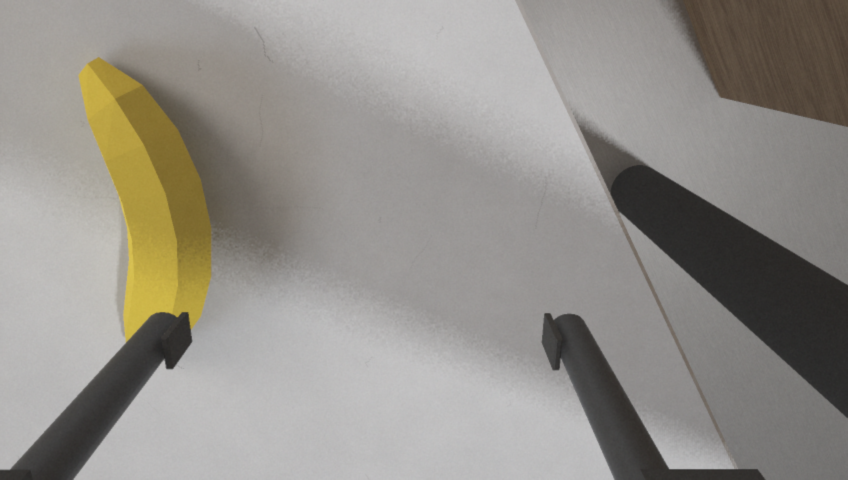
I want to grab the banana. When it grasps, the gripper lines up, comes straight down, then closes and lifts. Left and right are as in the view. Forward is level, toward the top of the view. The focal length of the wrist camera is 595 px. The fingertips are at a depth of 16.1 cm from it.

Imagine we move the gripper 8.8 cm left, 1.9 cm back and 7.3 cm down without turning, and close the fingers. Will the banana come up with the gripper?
No.
